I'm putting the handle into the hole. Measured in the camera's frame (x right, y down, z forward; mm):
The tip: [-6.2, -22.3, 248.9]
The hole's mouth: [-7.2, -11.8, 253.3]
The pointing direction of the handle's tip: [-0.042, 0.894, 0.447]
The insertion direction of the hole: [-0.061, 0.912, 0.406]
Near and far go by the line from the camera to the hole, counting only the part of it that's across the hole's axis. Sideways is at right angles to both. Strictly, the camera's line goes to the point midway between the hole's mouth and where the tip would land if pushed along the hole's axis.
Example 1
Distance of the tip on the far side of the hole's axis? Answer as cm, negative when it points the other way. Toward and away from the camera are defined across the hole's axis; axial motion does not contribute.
0.0
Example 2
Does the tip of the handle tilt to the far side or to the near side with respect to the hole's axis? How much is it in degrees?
far side, 3°
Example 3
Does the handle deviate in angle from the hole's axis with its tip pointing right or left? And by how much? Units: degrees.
right, 1°
